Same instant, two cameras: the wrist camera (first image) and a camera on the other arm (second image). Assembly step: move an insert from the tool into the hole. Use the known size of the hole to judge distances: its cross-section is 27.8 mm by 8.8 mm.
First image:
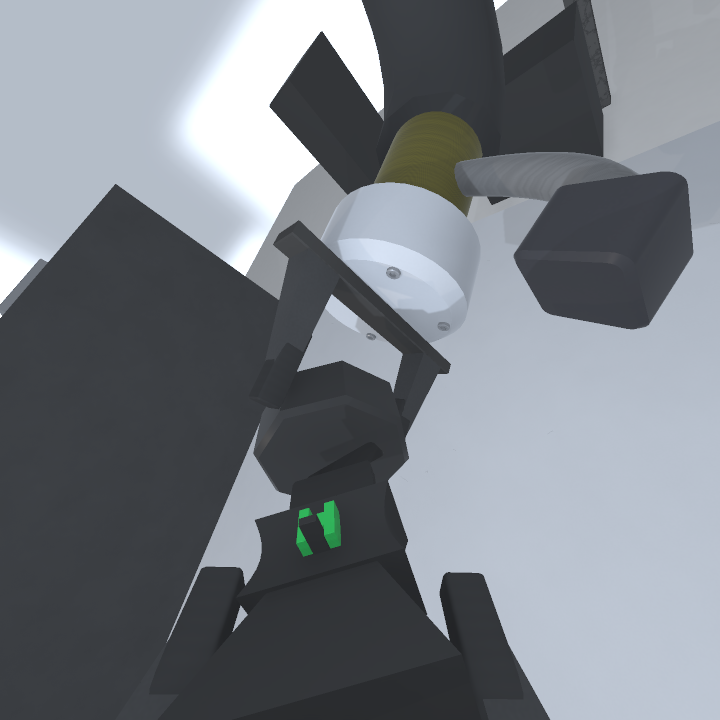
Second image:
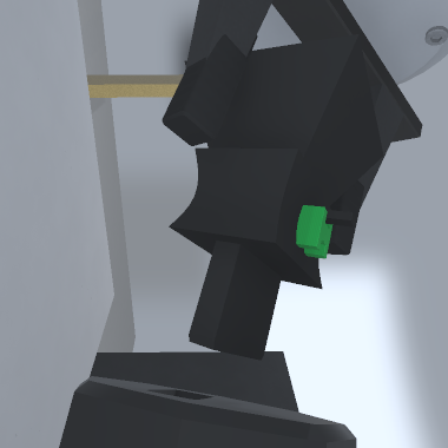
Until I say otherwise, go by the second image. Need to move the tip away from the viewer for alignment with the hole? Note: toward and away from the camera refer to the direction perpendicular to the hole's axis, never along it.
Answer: Yes
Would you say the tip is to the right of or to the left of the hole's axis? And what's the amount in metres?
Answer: Right, 0.0073 m
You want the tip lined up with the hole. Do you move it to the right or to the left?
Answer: Left
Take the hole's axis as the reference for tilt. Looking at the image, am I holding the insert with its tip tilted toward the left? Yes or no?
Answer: Yes
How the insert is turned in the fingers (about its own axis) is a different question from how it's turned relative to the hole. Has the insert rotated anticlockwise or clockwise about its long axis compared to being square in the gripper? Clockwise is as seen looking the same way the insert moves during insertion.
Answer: Anticlockwise
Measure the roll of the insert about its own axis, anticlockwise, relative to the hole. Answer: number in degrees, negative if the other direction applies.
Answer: -20
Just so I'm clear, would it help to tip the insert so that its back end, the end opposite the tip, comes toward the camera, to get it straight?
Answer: No
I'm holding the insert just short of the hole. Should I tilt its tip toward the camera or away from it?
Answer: Toward the camera.
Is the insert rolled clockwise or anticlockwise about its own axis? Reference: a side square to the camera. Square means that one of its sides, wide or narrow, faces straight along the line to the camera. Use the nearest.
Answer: Clockwise
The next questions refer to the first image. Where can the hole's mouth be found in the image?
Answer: (345, 466)
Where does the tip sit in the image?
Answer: (333, 477)
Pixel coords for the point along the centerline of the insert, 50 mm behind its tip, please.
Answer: (340, 698)
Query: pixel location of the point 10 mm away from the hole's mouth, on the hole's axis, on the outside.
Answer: (347, 492)
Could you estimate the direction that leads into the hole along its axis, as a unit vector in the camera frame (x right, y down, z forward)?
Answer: [-0.10, -0.54, 0.84]
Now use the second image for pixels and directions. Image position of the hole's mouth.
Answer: (184, 394)
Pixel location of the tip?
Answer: (228, 351)
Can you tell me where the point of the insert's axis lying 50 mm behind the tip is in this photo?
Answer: (284, 134)
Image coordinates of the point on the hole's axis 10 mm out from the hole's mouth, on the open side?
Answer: (193, 339)
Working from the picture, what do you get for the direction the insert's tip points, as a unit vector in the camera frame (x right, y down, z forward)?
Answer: [-0.29, 0.91, -0.30]
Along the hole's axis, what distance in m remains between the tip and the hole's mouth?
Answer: 0.0087 m
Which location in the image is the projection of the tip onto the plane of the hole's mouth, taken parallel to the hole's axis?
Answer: (222, 401)
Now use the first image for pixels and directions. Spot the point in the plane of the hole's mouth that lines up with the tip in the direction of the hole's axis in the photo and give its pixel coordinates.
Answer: (332, 454)
